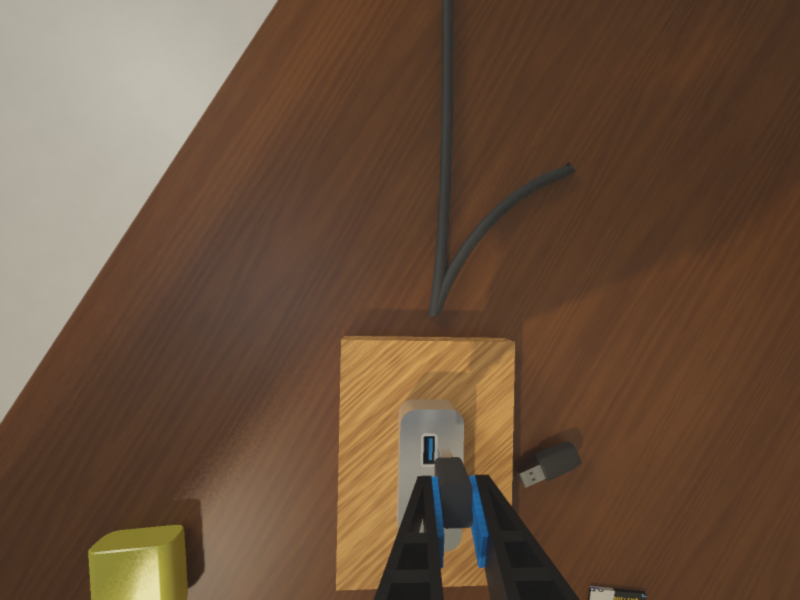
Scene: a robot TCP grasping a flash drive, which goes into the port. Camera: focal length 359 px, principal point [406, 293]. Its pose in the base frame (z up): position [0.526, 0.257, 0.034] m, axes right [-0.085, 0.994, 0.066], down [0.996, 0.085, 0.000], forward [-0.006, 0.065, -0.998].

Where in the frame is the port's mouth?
[429, 450]
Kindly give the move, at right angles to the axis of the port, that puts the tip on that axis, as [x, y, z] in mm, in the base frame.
[3.1, -3.5, 0.0]
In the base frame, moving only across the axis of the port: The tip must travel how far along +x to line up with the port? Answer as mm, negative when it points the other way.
3
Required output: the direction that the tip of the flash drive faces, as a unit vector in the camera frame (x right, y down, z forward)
[-0.03, 0.01, 1.00]
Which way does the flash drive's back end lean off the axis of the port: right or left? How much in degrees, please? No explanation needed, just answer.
Left, 2°
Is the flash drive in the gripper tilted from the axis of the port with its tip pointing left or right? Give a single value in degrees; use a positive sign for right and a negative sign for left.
2
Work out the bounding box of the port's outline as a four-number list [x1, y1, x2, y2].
[422, 435, 435, 464]
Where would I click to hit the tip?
[443, 461]
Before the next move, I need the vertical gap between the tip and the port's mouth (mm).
17 mm
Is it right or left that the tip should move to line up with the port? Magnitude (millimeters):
Left, 4 mm
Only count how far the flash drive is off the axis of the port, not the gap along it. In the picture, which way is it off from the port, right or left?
right
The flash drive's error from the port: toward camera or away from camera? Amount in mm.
Toward camera, 1 mm.
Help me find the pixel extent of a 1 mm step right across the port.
2.3
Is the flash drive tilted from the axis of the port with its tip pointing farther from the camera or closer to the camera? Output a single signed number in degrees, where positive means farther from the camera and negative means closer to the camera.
1
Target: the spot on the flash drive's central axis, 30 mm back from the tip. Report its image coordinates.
[456, 505]
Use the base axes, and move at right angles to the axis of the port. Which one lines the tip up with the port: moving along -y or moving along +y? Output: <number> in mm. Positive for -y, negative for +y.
4
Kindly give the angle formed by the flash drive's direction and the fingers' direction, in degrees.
21°
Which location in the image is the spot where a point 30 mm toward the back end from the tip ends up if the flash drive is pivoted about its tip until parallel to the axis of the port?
[460, 505]
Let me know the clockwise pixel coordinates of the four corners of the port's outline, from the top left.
[423, 436], [435, 435], [434, 464], [422, 464]
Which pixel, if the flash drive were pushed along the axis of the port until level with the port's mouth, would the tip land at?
[437, 443]
